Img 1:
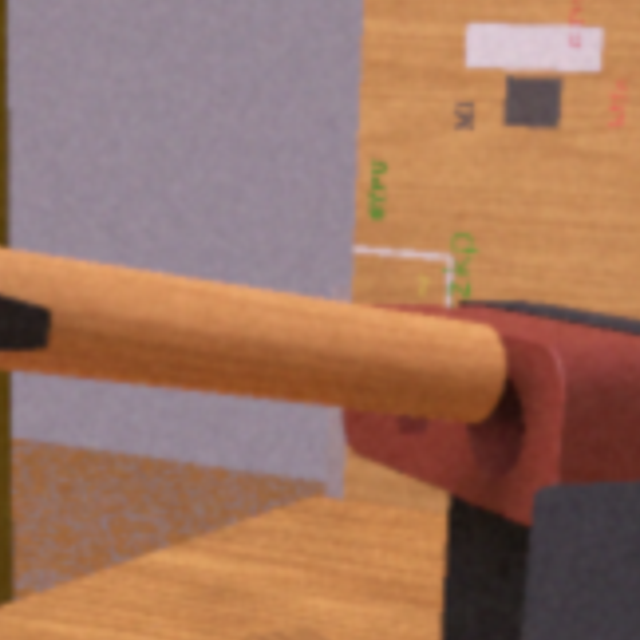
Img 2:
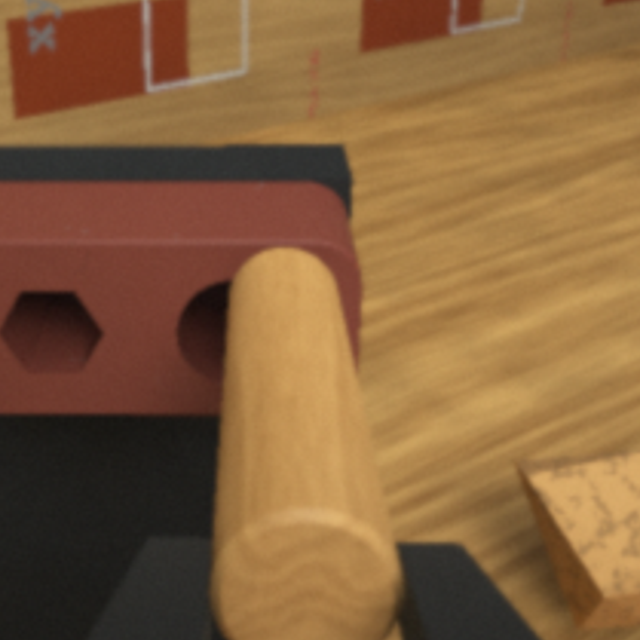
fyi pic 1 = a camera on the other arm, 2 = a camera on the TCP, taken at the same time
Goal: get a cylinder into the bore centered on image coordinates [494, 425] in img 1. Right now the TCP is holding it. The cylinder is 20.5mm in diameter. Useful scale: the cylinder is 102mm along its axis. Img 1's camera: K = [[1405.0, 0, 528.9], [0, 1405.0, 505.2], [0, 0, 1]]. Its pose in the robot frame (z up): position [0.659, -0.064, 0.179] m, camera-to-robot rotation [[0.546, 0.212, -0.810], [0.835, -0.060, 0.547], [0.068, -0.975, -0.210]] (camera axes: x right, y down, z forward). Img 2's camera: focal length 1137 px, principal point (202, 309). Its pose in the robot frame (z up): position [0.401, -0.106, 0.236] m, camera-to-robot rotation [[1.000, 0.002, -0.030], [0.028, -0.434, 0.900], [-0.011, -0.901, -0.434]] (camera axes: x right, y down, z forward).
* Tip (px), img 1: (481, 374)
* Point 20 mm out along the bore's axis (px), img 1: (414, 427)
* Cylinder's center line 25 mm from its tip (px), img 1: (375, 360)
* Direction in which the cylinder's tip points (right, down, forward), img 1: [0.83, 0.06, 0.56]
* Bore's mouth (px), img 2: (235, 333)
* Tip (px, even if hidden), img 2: (283, 298)
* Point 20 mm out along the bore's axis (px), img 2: (235, 382)
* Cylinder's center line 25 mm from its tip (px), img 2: (287, 344)
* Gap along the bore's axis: 0.010 m
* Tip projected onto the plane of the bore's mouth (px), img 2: (281, 277)
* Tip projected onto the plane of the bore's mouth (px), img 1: (520, 374)
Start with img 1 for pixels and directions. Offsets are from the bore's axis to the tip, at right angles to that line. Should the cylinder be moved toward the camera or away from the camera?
away from the camera
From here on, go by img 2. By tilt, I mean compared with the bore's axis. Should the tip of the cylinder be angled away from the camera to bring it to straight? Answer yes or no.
no
